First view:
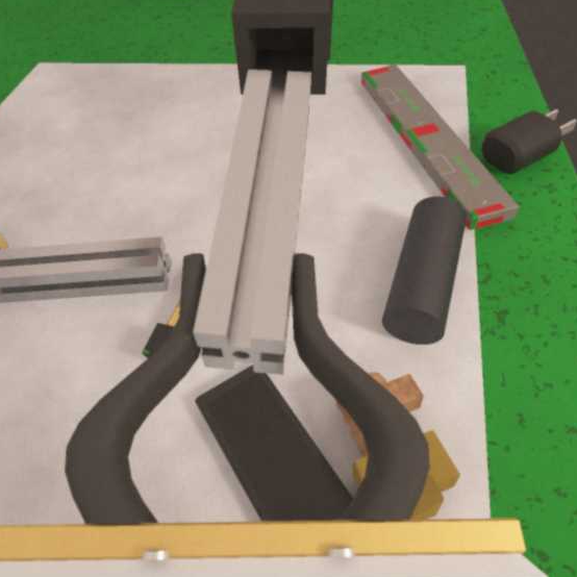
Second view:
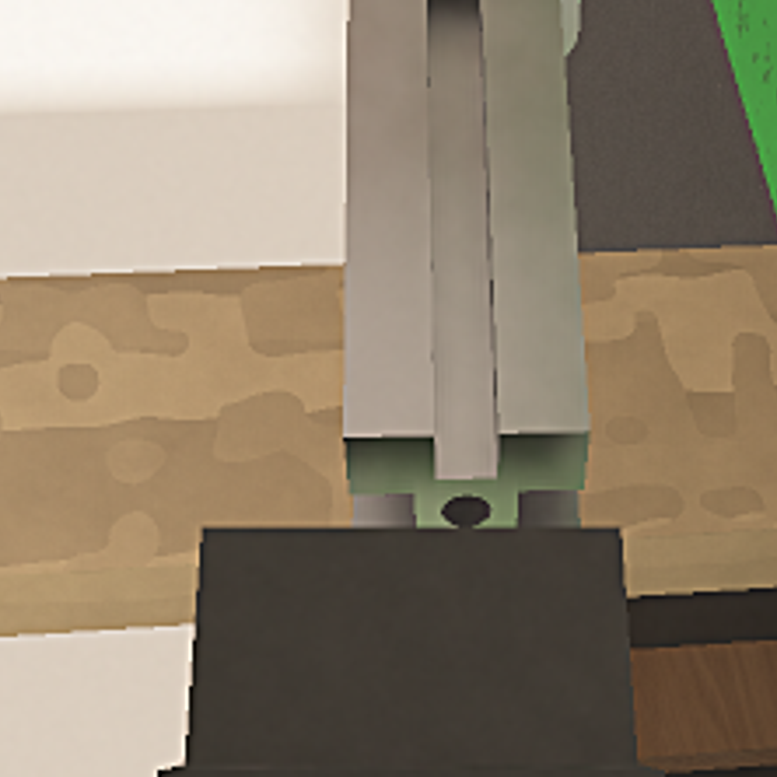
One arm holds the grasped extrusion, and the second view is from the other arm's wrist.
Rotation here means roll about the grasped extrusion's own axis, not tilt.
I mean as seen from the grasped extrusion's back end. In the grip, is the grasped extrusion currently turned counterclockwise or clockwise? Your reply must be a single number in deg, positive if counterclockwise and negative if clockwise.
+3
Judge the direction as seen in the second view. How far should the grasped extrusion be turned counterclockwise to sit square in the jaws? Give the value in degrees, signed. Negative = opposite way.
+3
